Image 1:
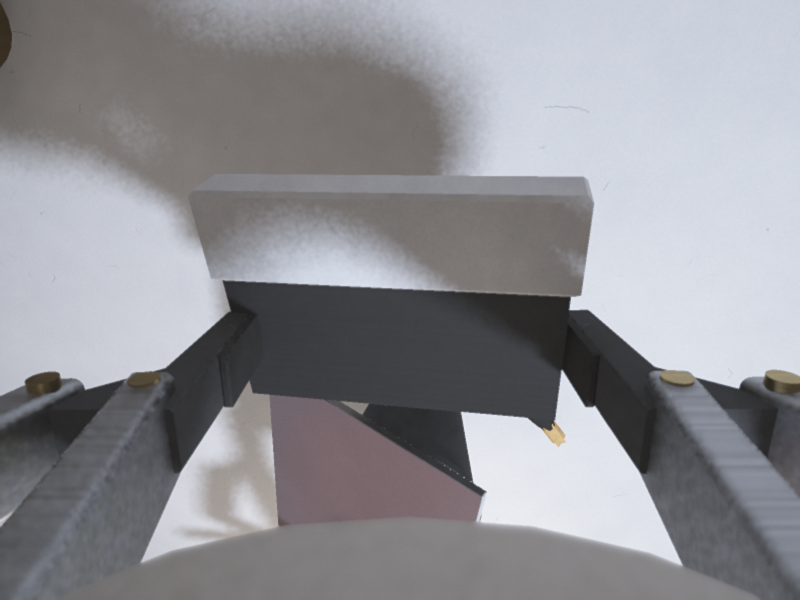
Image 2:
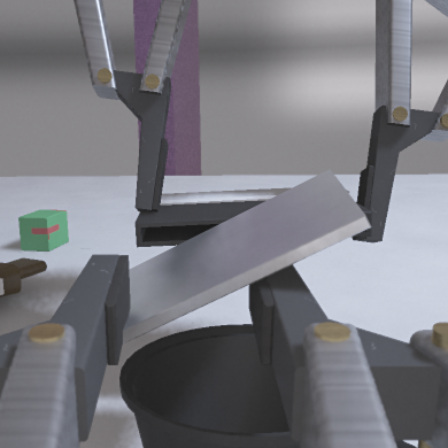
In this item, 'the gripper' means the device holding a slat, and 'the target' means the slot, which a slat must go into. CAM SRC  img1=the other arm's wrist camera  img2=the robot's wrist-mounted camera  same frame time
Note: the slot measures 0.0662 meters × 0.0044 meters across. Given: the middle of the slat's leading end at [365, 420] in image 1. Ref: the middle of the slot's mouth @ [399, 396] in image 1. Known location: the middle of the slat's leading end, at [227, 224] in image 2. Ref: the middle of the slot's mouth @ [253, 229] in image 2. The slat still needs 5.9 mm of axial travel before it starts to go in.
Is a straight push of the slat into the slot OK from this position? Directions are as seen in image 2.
No. Tilt the slat's rear end 8 degrees right, pivoting on its leading end. Twist it 25 degrees clockwise, as seen from its rear end. Move the slat 8.0 mm right and 2.6 mm down in the image. Then slide it straight in.

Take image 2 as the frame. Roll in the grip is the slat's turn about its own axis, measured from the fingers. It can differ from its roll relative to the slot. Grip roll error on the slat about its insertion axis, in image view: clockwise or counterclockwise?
counterclockwise

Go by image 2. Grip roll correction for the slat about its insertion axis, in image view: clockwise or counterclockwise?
clockwise

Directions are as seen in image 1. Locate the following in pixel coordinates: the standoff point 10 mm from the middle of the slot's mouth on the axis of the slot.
[401, 427]

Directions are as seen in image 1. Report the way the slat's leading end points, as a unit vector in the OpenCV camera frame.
[0.08, -0.83, -0.56]

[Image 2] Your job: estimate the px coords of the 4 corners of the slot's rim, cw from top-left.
[140, 227], [366, 216], [366, 231], [141, 242]

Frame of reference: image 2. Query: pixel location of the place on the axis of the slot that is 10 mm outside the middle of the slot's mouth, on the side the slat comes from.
[256, 236]

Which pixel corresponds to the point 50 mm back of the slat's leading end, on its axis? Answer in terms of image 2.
[206, 266]

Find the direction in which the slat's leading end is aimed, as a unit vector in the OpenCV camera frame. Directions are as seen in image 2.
[0.14, -0.20, 0.97]

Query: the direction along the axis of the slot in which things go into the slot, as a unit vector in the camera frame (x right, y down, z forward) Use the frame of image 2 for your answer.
[0.00, -0.20, 0.98]

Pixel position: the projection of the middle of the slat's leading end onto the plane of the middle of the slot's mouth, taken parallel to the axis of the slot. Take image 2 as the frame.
[226, 220]

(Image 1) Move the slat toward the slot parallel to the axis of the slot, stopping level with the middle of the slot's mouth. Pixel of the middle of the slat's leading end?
[363, 402]

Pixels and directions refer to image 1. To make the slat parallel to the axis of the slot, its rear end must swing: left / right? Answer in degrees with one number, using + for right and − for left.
8

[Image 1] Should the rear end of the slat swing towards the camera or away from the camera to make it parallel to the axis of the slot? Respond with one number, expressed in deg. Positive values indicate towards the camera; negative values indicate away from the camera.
2

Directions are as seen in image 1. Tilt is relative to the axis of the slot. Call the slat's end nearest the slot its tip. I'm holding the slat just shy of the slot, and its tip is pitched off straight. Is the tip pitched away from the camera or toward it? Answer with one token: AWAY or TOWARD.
TOWARD
